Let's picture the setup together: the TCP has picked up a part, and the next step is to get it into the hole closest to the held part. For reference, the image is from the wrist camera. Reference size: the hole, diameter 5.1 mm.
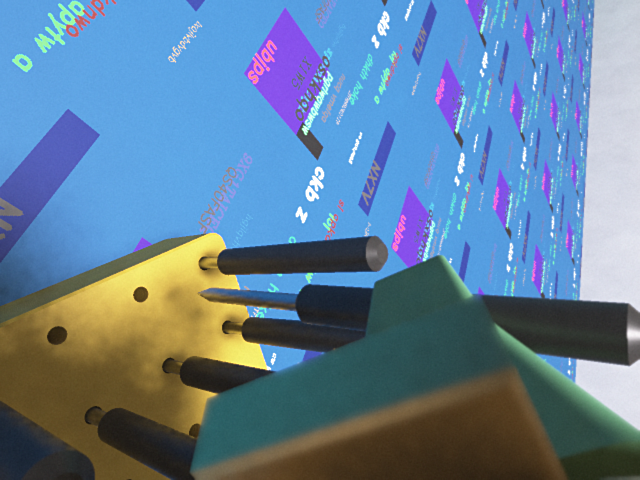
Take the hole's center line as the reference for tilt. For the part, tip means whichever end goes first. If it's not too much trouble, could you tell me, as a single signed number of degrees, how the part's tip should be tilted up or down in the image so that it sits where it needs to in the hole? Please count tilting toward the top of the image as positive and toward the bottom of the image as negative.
-2.6°
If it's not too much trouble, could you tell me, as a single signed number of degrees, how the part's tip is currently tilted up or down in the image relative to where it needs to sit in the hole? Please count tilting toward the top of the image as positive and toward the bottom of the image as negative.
+2.6°
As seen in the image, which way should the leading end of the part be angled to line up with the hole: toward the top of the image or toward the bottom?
bottom
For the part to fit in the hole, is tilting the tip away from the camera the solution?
Yes
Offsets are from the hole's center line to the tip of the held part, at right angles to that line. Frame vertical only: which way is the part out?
Toward the top
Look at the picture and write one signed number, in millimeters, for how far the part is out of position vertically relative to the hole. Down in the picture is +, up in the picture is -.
-1 mm
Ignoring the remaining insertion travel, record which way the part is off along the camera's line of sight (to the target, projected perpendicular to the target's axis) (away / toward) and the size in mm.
Away, 5 mm
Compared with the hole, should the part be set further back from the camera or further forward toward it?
Further forward
